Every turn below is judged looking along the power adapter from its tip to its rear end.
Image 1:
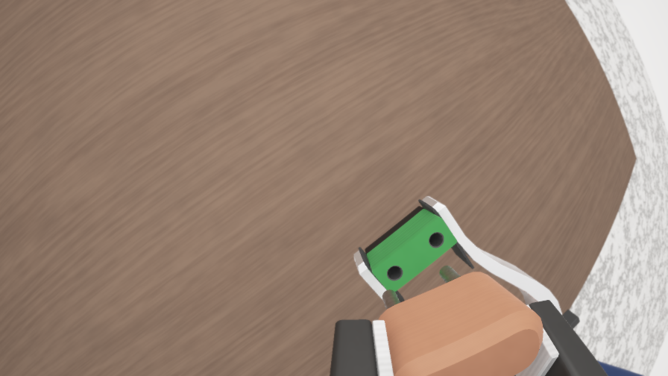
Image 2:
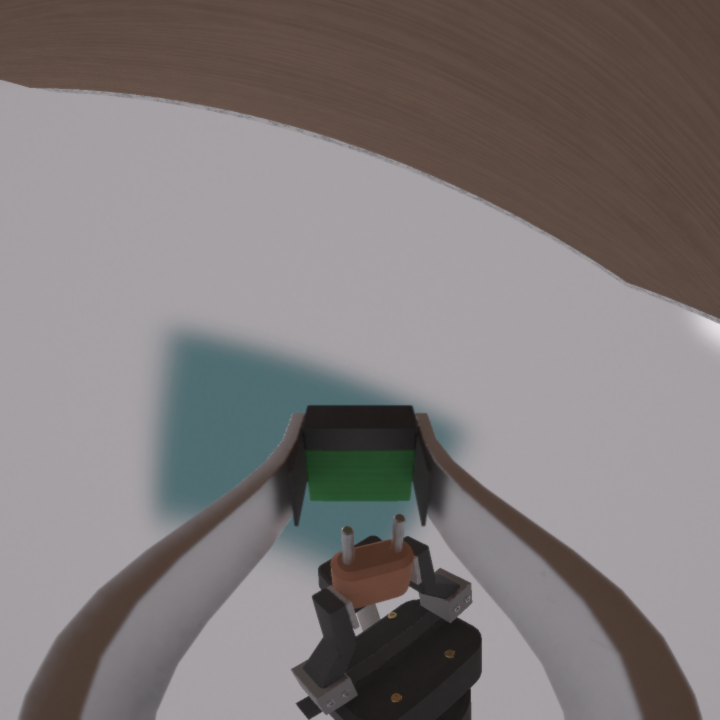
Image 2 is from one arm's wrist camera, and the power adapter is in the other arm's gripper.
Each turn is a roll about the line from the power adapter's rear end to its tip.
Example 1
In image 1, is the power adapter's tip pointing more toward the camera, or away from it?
away

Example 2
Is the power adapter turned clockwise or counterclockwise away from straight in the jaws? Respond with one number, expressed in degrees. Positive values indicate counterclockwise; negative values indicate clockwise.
-22

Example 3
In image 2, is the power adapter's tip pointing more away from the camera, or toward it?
toward
